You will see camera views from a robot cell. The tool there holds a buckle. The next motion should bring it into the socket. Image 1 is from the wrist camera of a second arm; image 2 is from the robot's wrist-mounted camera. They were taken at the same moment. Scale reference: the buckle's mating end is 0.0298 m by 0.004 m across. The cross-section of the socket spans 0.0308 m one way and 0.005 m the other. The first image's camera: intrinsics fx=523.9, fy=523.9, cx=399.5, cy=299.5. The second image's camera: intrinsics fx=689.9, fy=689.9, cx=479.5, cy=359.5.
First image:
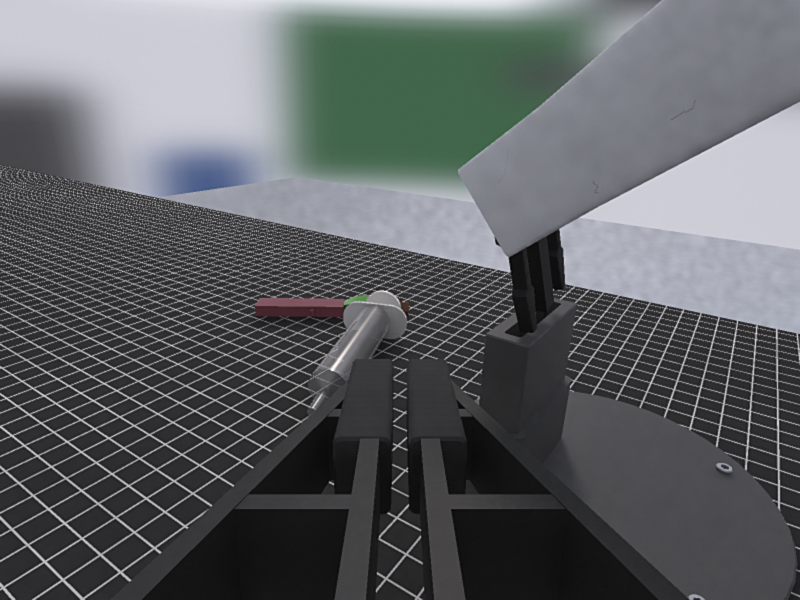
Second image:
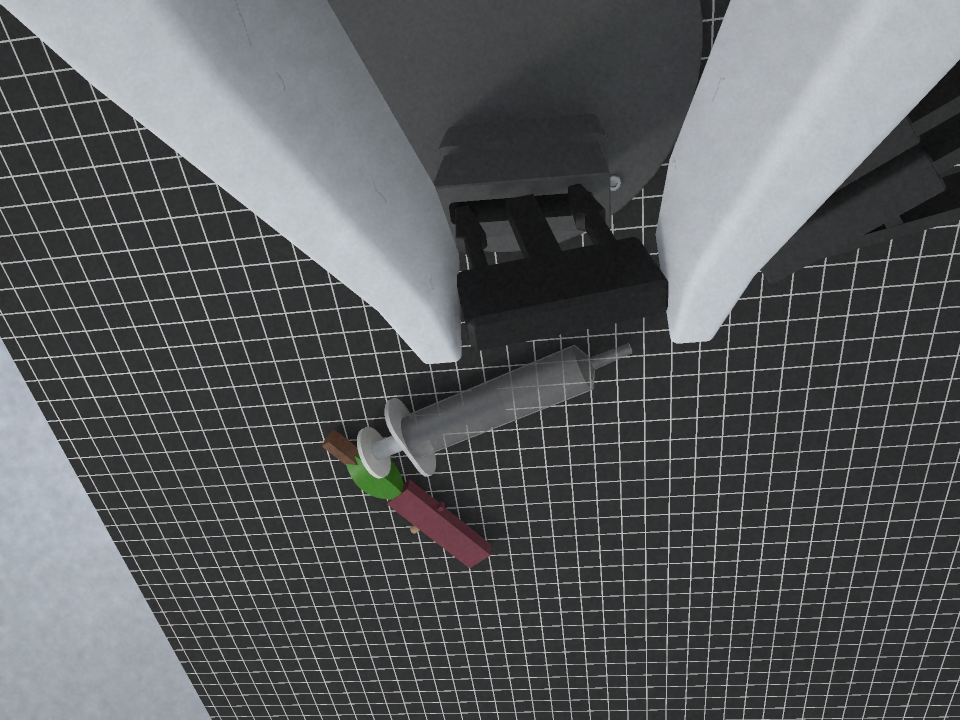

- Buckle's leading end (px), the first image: (543, 307)
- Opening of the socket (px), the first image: (534, 317)
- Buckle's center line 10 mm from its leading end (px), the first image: (539, 274)
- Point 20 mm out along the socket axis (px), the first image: (544, 248)
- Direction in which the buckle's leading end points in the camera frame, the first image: [0.23, 0.88, 0.42]
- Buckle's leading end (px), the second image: (519, 204)
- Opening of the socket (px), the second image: (520, 208)
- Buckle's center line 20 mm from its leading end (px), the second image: (541, 253)
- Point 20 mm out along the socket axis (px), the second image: (519, 243)
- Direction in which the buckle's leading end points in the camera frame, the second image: [-0.16, -0.63, 0.76]
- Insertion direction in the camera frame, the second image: [0.06, -0.52, 0.85]
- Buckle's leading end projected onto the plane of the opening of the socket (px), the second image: (519, 198)
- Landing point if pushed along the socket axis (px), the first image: (542, 318)
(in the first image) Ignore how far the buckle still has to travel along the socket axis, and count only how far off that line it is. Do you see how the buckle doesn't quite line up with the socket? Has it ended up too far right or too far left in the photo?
It's ended up too far right.
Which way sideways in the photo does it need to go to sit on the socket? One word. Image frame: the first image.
left
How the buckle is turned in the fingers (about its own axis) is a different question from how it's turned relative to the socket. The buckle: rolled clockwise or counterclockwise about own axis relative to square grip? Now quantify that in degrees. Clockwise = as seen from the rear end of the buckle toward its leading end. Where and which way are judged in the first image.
1° clockwise
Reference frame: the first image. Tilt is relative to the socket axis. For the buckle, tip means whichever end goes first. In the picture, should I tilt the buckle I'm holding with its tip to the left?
Yes
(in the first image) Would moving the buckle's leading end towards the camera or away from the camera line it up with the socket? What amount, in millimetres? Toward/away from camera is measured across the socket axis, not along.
0.6 mm away
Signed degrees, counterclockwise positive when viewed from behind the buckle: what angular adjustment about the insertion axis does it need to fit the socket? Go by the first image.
-2
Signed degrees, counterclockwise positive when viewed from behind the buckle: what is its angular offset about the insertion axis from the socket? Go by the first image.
+2
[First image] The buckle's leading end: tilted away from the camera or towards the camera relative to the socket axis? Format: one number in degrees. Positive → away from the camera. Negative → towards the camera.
+9
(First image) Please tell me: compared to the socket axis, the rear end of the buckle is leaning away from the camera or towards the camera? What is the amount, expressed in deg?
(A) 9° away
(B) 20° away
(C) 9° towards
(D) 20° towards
C
